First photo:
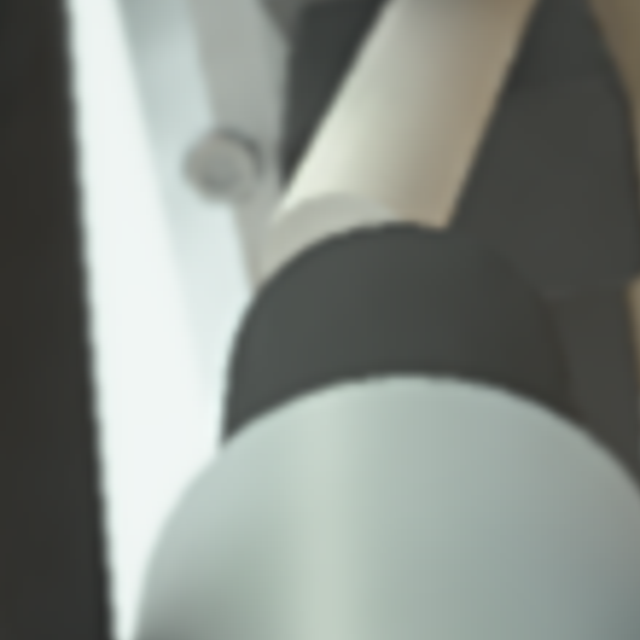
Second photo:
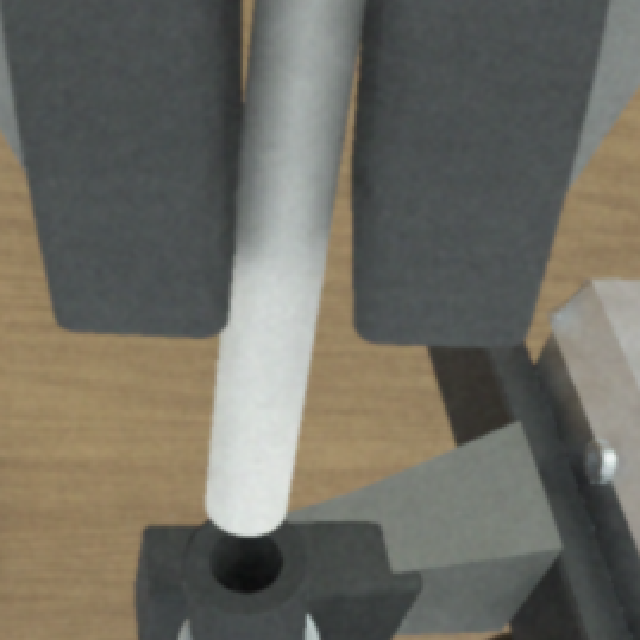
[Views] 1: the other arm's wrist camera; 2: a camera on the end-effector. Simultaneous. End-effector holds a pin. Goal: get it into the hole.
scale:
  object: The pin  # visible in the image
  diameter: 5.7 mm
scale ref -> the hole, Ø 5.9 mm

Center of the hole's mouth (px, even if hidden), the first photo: [396, 380]
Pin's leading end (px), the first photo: [341, 266]
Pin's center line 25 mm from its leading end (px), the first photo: [447, 37]
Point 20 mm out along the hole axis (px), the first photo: [387, 203]
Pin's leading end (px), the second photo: [245, 505]
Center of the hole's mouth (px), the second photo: [246, 561]
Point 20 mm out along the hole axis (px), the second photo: [242, 424]
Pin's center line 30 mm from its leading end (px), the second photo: [292, 138]
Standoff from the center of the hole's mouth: 12.2 mm
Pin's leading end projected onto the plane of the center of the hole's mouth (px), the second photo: [247, 579]
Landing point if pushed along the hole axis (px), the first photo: [340, 383]

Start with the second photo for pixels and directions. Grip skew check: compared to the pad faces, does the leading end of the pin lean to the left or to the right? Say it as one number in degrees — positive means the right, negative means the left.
-5

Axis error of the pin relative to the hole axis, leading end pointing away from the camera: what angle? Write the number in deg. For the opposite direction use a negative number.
-11

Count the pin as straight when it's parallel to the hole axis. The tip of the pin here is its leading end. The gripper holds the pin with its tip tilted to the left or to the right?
The tip is tilted to the left.

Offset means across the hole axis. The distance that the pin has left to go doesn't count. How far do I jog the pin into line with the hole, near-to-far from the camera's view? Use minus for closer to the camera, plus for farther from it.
+1.7 mm

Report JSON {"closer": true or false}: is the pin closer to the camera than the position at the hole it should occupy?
{"closer": true}

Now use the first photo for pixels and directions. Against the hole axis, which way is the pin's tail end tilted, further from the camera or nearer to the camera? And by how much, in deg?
Nearer, 7°

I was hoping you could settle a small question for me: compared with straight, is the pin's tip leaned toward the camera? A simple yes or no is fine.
No
